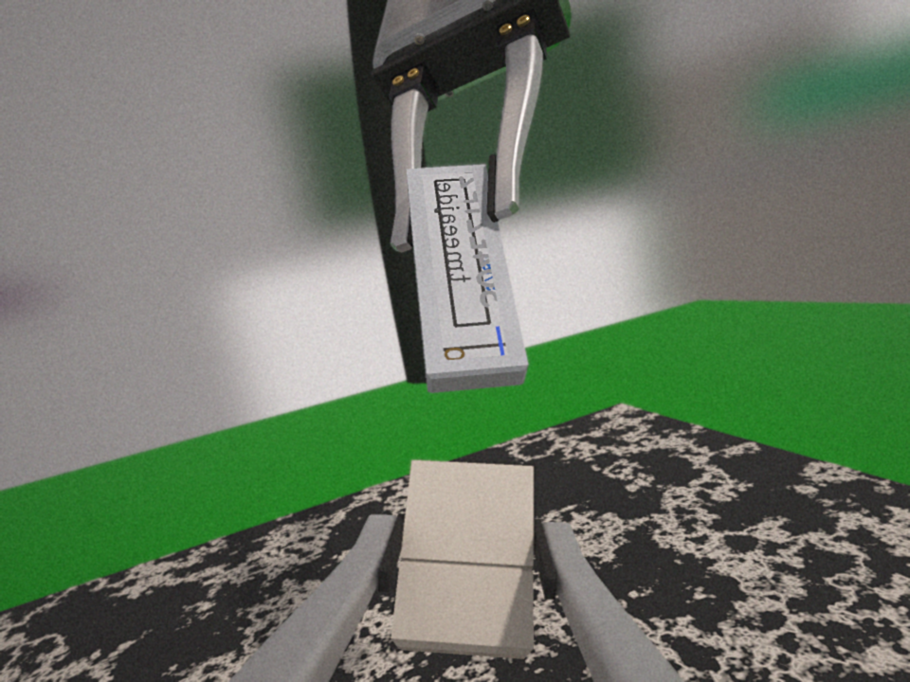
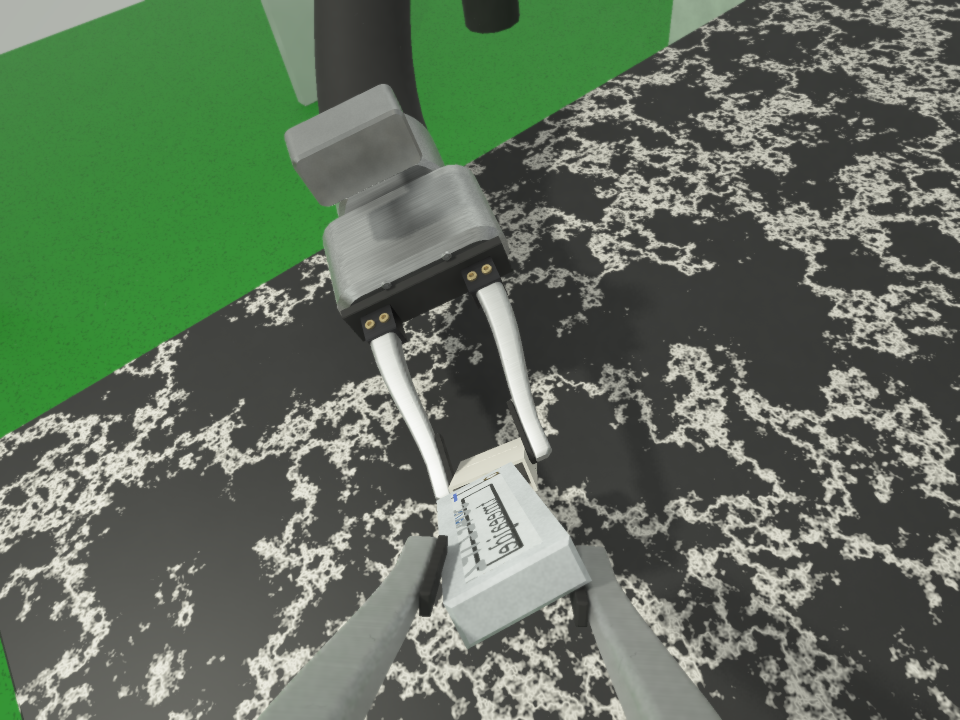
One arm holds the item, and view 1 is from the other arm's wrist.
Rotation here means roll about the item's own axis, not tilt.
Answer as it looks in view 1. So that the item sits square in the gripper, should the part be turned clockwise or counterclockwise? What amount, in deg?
Counterclockwise, 29.2 degrees
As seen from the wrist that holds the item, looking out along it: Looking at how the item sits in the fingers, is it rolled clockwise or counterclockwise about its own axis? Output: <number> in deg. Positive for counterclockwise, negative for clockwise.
29.2
